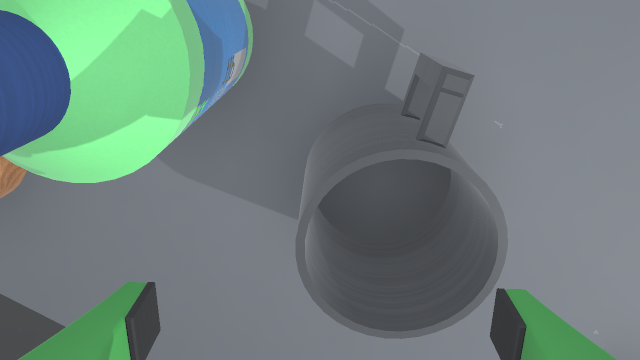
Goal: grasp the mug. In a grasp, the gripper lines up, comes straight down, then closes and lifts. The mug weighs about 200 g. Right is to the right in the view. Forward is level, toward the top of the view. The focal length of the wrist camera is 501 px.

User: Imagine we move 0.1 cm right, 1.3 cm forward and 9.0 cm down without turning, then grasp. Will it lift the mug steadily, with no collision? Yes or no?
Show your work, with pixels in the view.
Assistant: Open fingertips: (230, 148) and (430, 151)
Their height above the table: 5.4 cm
Way in: a finger hits the mug at (446, 157).
Answer: No

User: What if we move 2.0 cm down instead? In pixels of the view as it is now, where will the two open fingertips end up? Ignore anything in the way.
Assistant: (181, 263) and (470, 268)
